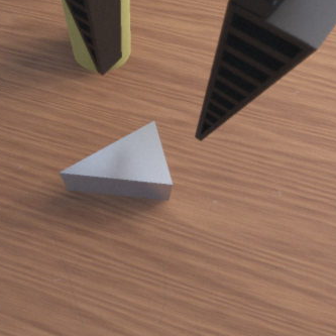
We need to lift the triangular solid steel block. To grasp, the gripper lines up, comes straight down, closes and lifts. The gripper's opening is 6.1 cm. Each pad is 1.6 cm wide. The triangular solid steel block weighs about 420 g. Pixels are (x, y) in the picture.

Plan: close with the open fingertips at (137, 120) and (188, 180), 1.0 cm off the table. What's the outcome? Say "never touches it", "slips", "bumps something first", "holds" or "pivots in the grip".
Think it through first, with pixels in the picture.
Way in: clear.
The fingers overlap it by 2.2 cm from their tips.
They meet a corner or a slope.
That's too steep for friction to hold.
Answer: slips
